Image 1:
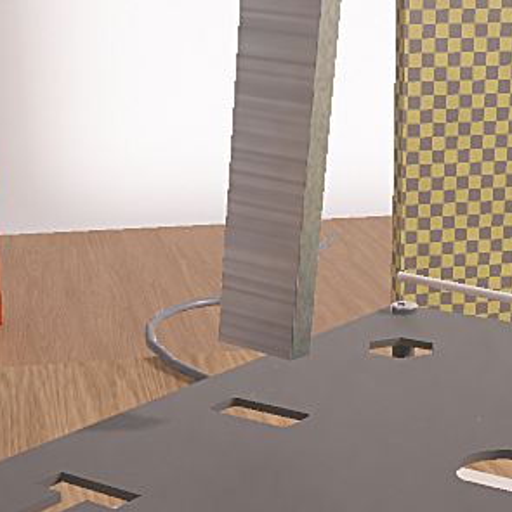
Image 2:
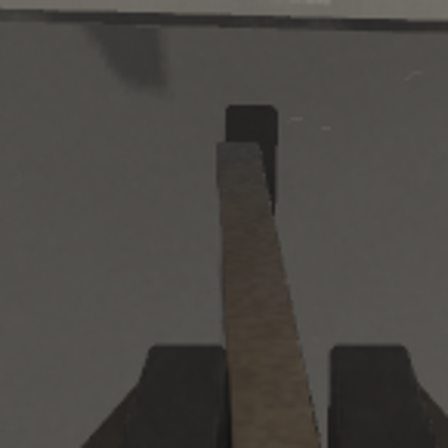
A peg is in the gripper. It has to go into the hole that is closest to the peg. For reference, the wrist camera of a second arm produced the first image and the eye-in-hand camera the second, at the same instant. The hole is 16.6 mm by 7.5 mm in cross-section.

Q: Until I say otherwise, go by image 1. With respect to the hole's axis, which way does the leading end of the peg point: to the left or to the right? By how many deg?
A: 6 degrees left

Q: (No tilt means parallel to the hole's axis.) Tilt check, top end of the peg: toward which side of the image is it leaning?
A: Right

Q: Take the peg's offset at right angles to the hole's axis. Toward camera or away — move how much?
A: 2.4 mm away from the camera.

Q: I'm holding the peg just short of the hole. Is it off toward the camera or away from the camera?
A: It's off toward the camera.

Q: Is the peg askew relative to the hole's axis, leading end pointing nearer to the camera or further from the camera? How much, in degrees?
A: 1 degree nearer
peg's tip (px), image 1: [263, 347]
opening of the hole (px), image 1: [259, 411]
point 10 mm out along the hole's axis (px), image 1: [257, 354]
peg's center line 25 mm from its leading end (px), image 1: [275, 192]
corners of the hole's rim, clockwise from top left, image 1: [206, 408], [234, 396], [312, 414], [285, 427]
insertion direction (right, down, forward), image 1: [0.01, 0.93, 0.37]
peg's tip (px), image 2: [238, 195]
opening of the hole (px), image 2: [250, 162]
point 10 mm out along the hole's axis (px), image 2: [248, 176]
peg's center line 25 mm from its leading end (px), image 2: [244, 261]
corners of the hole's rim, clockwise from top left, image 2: [224, 104], [278, 105], [275, 220], [222, 219]
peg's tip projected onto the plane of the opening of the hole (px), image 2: [241, 177]
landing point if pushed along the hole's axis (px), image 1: [265, 416]
